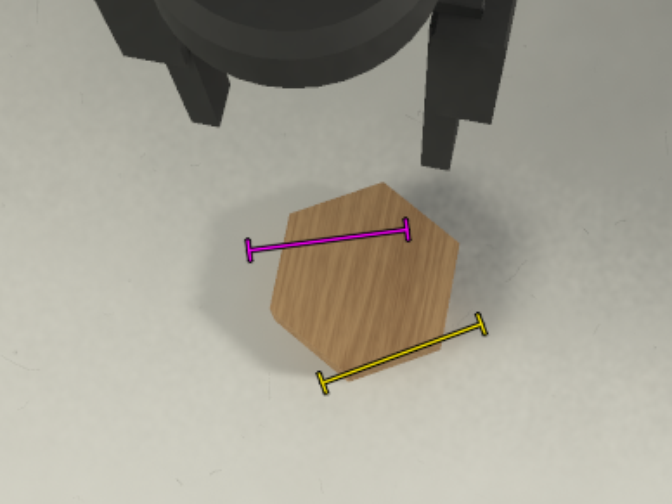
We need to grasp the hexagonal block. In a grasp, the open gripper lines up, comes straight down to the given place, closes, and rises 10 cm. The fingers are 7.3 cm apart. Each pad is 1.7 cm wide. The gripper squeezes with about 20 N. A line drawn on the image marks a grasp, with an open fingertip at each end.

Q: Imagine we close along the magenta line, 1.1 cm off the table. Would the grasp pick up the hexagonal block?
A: No
